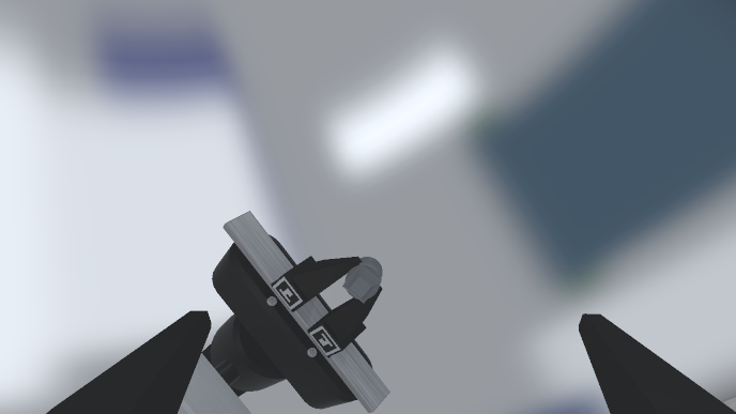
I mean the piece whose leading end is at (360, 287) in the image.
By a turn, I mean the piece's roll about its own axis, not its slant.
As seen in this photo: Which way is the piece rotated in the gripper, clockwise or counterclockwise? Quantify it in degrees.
Counterclockwise, 14°
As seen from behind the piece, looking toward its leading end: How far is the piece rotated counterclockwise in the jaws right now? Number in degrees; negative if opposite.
-14
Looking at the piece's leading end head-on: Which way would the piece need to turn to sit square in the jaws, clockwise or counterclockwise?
Clockwise
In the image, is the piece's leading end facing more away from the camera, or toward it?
Toward
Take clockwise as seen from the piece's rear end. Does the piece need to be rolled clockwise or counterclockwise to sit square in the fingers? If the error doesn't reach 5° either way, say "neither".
Counterclockwise
